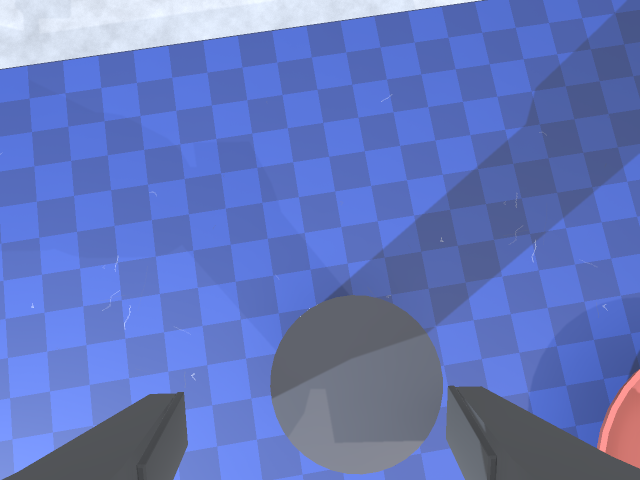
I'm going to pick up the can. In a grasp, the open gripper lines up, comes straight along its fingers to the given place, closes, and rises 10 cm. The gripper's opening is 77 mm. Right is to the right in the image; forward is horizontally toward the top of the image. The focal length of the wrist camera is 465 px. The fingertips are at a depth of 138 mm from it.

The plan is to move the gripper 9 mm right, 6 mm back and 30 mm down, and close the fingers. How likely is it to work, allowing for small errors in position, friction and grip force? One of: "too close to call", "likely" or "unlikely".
likely

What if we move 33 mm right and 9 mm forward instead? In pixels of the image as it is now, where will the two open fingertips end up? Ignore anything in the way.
(298, 388) and (554, 382)

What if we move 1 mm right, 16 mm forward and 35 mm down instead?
(215, 353) and (420, 348)
